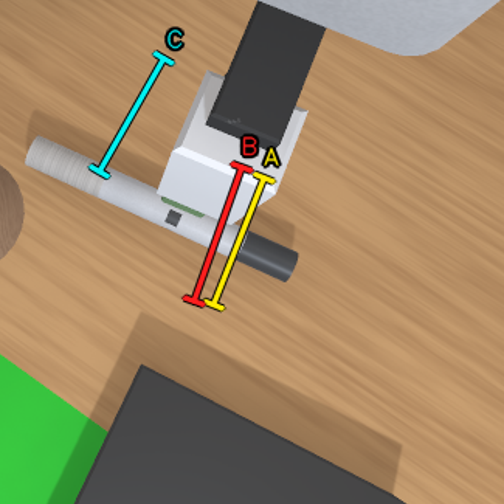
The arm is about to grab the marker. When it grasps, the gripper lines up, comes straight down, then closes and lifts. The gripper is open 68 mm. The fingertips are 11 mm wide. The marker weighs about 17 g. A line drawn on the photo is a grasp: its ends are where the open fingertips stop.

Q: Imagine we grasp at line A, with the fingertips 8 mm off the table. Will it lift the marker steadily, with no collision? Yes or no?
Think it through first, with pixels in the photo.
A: Open fingertips: (213, 304) and (264, 177)
Way in: clear.
The fingers overlap it by 8 mm from their tips.
Width at the pads: 15 mm
Once gripped, the pads press on it about 5° from head-on.
Weight: about 17 g
Center of mass: (158, 207), 42 mm horizontally from the middle of where it's gripped
The pads can hold that.
Answer: Yes
